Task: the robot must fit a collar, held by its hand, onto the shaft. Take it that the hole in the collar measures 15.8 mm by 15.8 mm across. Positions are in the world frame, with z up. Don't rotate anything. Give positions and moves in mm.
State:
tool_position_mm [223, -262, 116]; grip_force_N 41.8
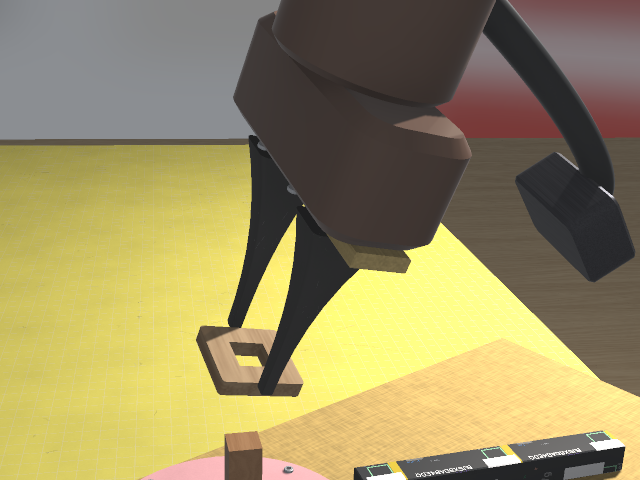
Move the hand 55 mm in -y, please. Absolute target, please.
[223, -317, 116]
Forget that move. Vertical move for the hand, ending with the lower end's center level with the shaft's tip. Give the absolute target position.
[223, -262, 80]
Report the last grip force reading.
41.8 N
